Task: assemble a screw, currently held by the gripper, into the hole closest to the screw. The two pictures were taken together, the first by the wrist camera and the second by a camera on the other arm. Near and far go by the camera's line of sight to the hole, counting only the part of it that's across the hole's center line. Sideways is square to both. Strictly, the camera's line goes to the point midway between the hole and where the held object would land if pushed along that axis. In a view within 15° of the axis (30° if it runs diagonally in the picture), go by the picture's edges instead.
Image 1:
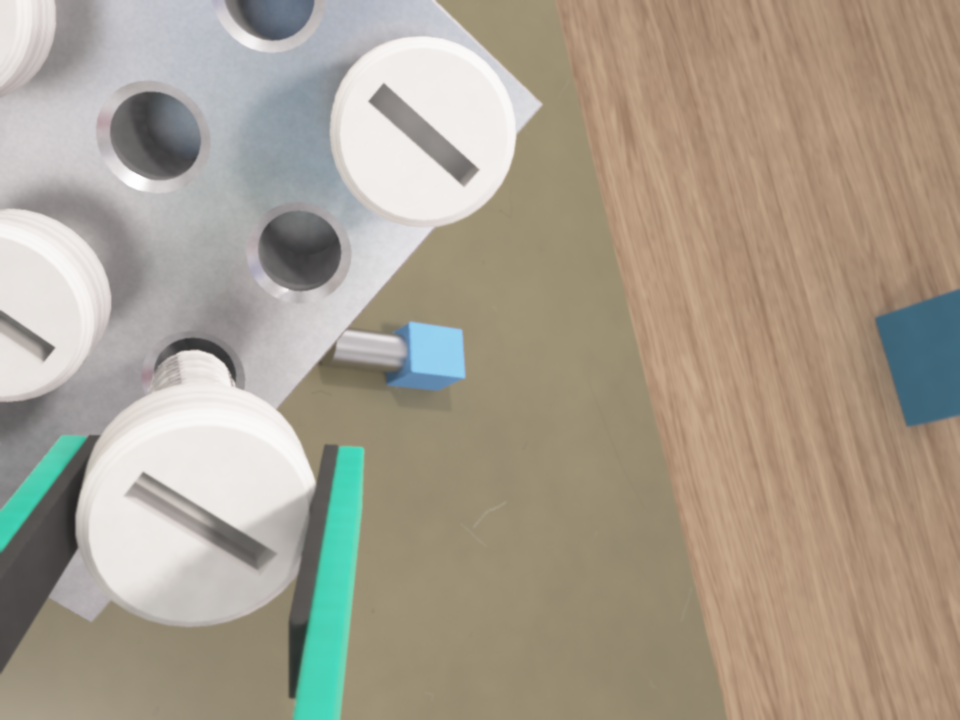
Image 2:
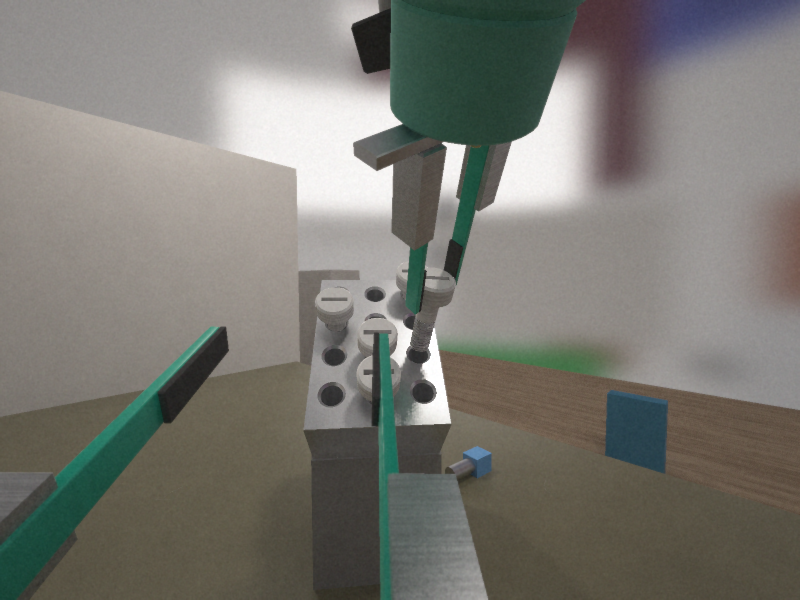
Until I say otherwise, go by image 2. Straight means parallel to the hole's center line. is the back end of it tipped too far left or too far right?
right

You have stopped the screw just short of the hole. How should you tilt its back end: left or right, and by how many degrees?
Left, 1.6°

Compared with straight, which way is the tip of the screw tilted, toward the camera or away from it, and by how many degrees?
Toward the camera, 10.5°

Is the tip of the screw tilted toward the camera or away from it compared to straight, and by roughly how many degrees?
Toward the camera, 10.5°

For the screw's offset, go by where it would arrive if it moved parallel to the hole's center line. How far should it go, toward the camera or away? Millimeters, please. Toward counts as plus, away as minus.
+1.7 mm

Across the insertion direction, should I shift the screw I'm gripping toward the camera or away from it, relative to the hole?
I should shift it toward the camera.

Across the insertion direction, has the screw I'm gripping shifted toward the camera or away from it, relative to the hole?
It has shifted away from the camera.
